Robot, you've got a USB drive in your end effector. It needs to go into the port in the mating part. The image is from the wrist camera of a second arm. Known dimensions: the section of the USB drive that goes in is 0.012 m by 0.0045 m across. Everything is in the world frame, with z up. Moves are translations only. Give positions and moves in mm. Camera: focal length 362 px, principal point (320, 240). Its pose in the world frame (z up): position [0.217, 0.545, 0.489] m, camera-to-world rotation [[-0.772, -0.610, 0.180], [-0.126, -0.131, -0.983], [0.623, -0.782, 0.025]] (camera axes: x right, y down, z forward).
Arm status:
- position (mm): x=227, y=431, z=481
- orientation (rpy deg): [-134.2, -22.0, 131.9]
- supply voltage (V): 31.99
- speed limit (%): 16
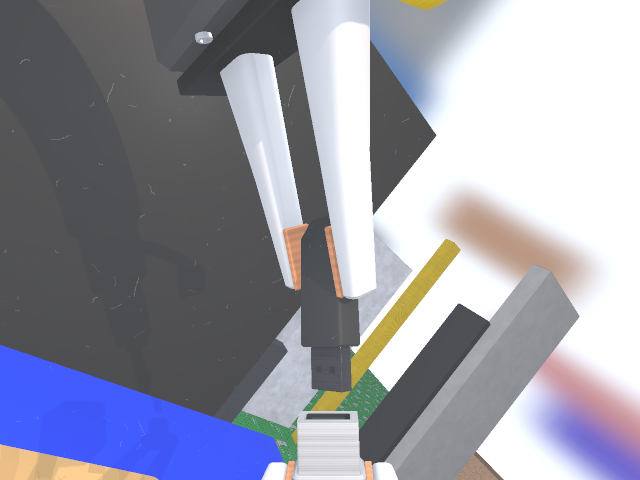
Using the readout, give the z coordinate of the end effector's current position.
481 mm
